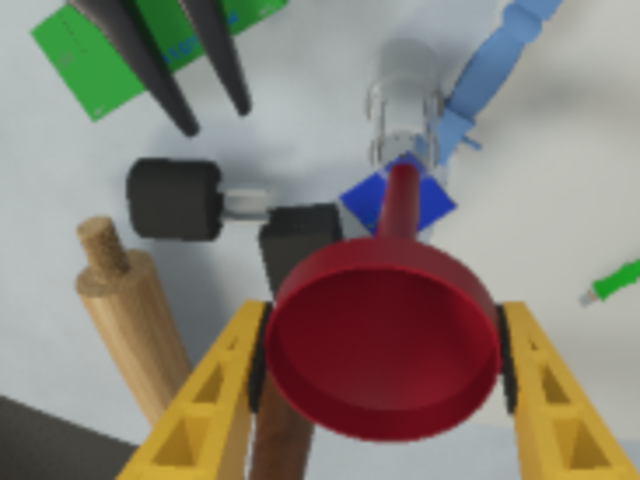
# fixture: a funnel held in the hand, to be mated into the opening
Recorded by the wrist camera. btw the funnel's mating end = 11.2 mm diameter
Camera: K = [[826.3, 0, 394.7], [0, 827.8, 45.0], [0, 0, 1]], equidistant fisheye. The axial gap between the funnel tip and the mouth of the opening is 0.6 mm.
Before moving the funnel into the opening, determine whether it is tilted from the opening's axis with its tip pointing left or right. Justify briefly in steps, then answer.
Tip at [404, 176]
50 mm back along its center line: [392, 274]
If it were straight, that would be at [403, 278]
The difference has a component of 11.1 px left
At about 4.32 px/mm, that's 11.1 / 4.32 = 2.6 mm
Its back end leans asin(2.6 / 50) = 3° that way, so its tip points right
Answer: right
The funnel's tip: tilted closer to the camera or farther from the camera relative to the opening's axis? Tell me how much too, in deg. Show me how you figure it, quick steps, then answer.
If it were straight, the funnel would be seen about 28° from end-on
It's seen about 27° from end-on
Its back end leans 28 - 27 = 1° closer to the camera, so its tip points farther from the camera
Answer: farther, 1 degree
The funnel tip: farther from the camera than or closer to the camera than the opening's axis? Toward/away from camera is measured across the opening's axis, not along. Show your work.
Tip at [404, 176], opening at [404, 154]
Gap along the axis ≈ 0.6 mm
Pushed straight in, it lands at [404, 175]
Its miss has a component of 21.1 px farther from the camera
Scale that way ≈ 3.11 px/mm
Offset = 21.1 / 3.11 = 6.8 mm
Answer: farther
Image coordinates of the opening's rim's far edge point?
[403, 177]
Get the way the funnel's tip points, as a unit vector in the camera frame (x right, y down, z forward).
[0.07, -0.31, 0.95]
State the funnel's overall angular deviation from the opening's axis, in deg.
3 degrees
